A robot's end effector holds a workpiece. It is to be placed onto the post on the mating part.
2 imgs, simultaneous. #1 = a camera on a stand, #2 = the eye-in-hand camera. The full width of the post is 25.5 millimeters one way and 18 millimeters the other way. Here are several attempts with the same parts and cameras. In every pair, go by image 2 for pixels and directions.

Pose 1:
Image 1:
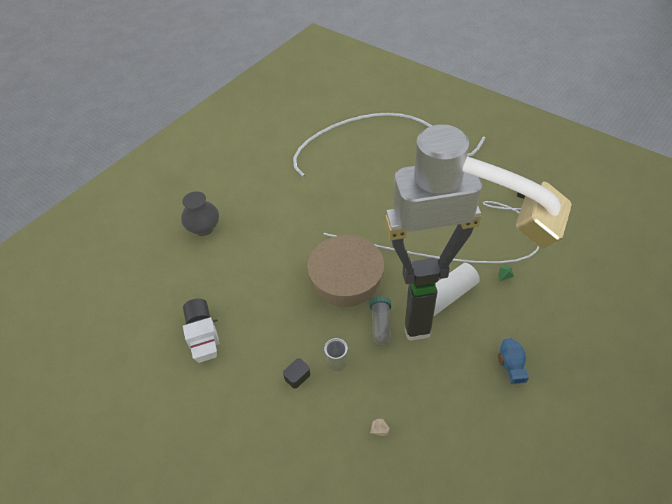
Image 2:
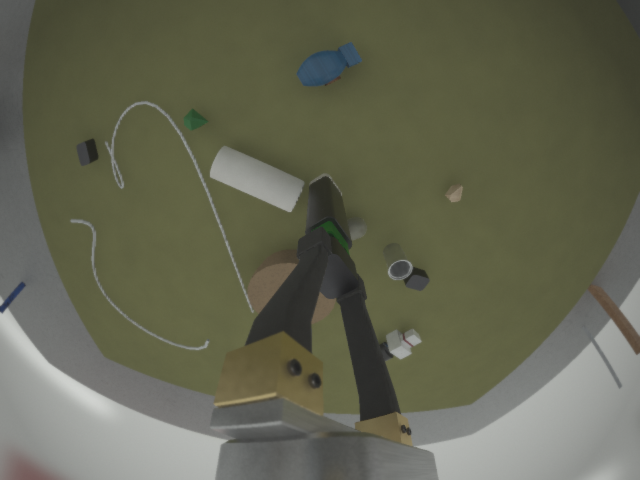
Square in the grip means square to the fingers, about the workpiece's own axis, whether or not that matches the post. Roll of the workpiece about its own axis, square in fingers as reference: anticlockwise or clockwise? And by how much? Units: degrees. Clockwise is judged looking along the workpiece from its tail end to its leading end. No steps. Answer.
0°

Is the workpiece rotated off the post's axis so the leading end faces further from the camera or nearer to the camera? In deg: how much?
0°

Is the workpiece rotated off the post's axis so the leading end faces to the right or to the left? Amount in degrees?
0°

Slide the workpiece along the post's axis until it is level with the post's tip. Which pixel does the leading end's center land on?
[329, 249]

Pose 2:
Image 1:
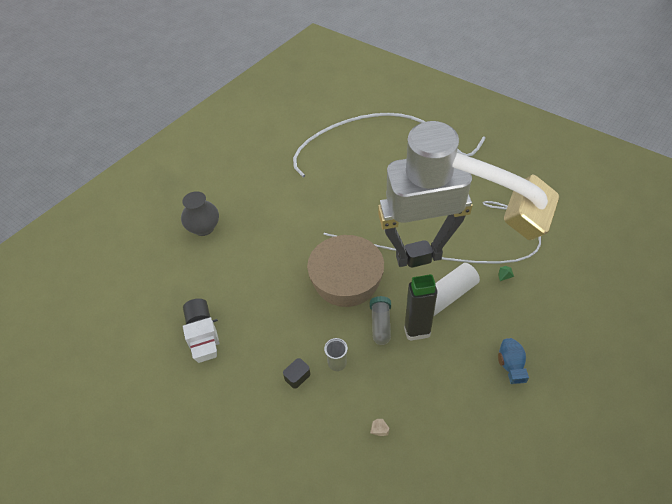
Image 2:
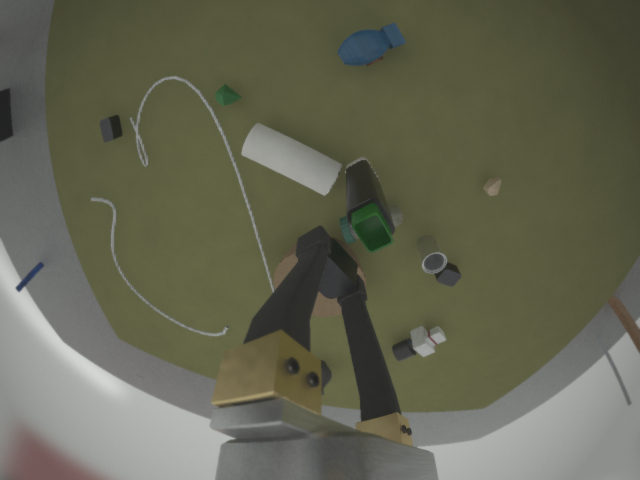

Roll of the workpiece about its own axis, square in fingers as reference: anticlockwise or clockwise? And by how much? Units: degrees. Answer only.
Anticlockwise, 8°

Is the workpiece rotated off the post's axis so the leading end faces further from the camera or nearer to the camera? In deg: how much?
Nearer, 1°

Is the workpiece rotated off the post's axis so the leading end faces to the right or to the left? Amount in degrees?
Right, 7°

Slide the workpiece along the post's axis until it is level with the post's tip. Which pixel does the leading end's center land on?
[332, 253]

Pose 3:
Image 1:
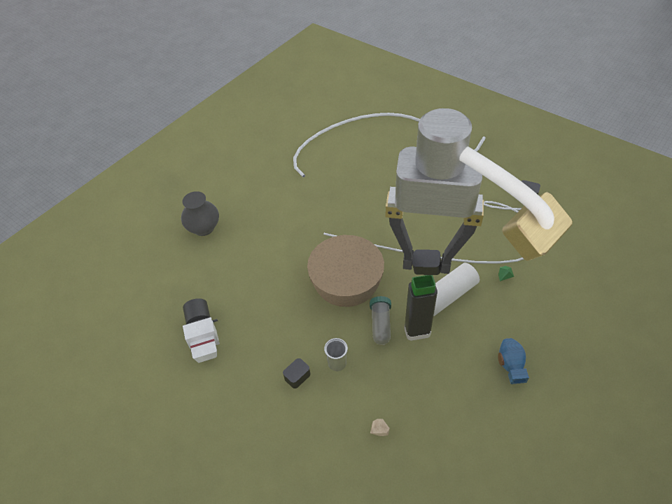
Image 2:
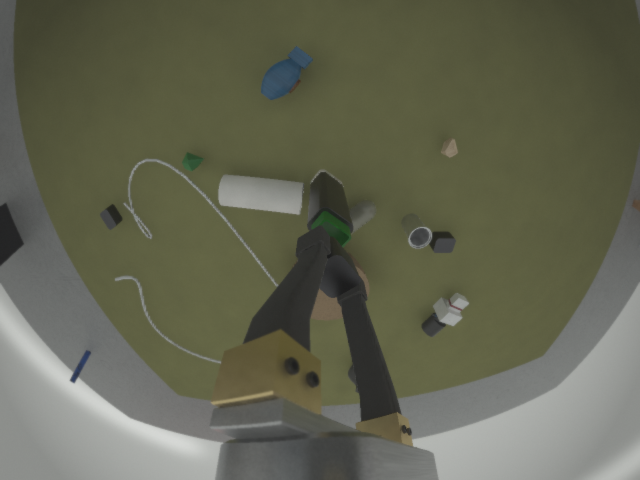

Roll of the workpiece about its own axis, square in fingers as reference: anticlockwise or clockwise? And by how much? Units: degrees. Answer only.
0°

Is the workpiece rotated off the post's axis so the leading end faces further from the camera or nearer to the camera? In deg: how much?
Nearer, 5°

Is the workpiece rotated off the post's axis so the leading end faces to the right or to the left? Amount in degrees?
Left, 10°

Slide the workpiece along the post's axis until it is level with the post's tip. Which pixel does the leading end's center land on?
[327, 235]

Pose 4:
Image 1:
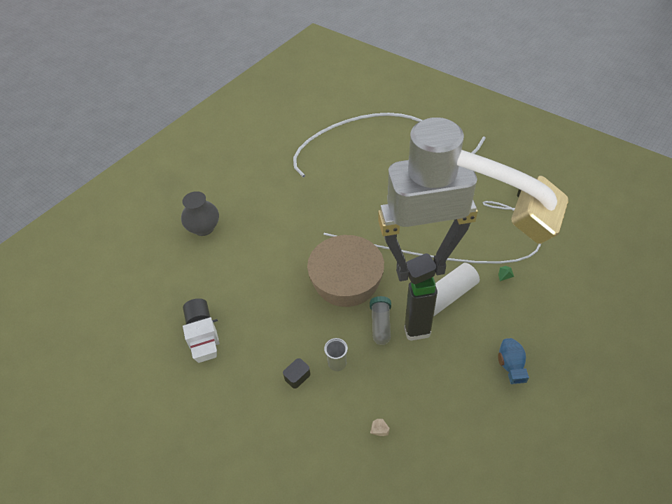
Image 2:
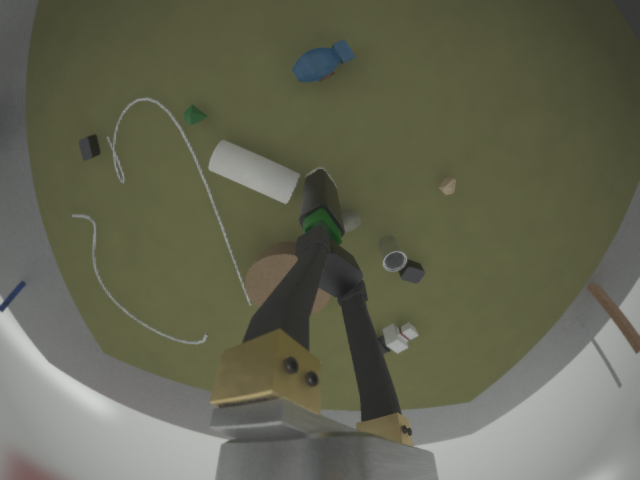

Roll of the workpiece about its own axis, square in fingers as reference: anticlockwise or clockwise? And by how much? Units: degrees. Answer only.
Anticlockwise, 13°

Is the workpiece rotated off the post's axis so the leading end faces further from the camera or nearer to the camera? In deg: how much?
Further, 1°

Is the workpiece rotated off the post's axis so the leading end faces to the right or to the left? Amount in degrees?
Left, 10°

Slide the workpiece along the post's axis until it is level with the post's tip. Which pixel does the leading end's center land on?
[327, 241]

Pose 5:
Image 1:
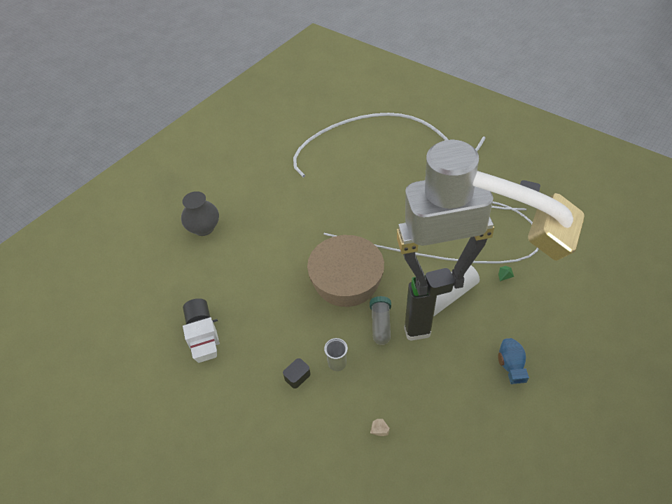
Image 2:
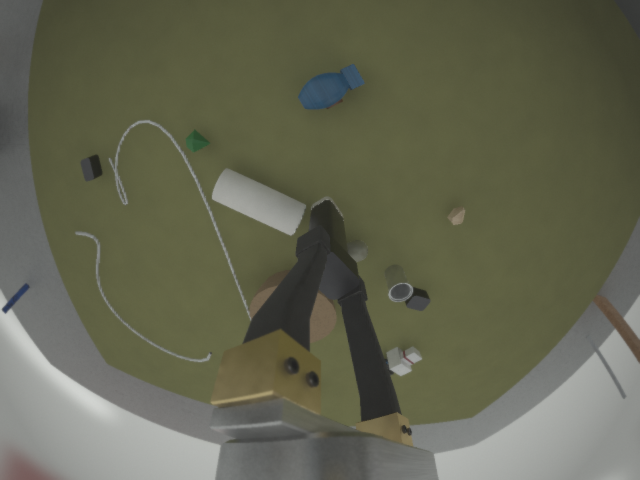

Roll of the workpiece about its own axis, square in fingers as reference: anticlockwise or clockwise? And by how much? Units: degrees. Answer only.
Anticlockwise, 8°

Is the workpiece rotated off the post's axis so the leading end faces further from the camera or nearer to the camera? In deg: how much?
Further, 3°

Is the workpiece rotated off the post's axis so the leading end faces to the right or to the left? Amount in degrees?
Right, 2°

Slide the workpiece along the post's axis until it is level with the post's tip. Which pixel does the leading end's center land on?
[331, 259]

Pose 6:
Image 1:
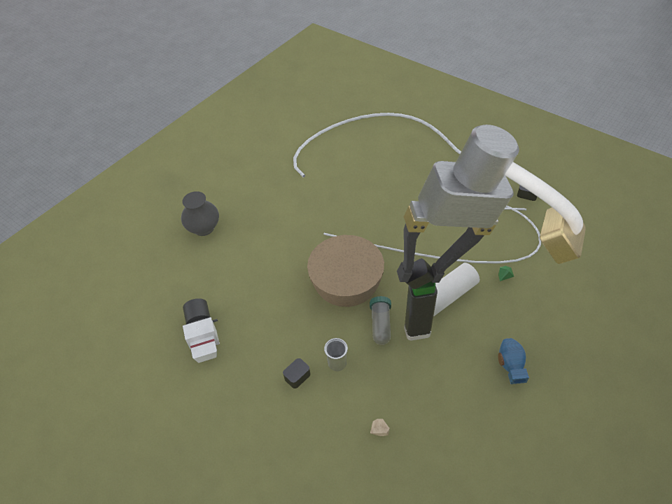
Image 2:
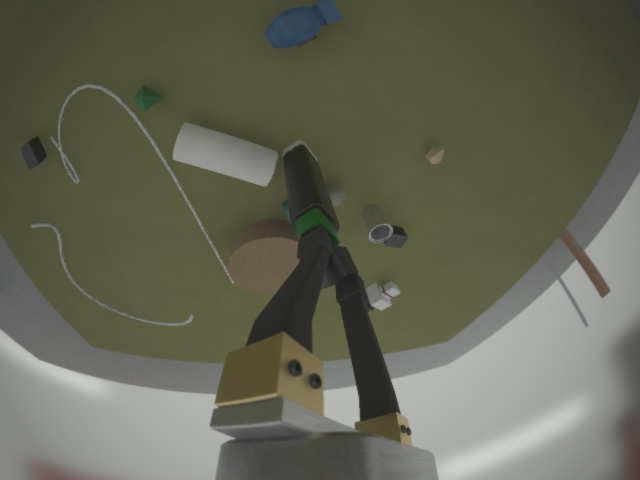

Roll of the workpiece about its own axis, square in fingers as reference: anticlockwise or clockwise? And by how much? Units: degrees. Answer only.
0°

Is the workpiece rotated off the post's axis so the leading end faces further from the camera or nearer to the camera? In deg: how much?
Nearer, 30°

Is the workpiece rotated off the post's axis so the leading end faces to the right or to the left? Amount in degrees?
Left, 12°

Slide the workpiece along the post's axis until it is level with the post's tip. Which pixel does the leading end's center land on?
[322, 242]
